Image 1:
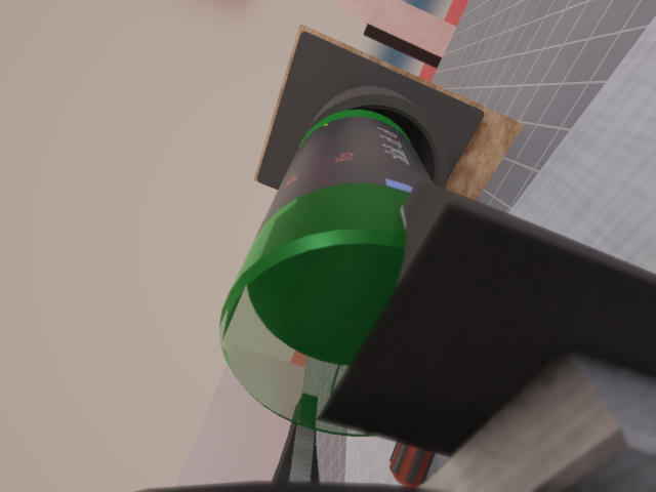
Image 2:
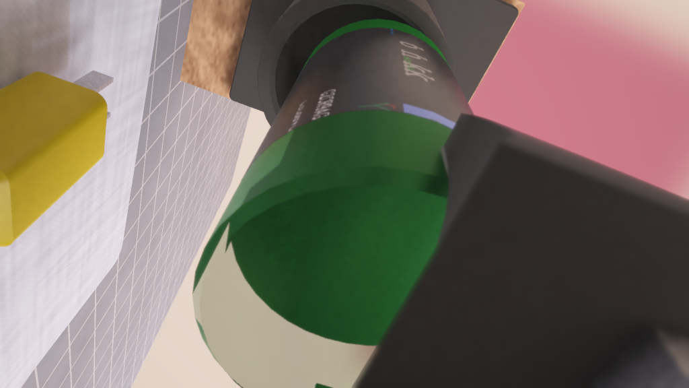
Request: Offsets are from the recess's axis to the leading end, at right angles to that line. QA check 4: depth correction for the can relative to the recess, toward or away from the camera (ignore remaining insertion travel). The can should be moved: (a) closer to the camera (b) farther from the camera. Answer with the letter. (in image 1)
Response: b

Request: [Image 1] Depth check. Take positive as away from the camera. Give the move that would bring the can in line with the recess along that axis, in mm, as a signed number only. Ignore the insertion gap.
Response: +4

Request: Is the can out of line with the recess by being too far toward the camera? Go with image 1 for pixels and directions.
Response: Yes

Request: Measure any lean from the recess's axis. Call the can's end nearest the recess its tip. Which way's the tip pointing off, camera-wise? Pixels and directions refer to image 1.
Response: Toward the camera.

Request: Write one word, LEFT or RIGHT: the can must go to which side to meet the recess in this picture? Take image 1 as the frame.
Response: RIGHT
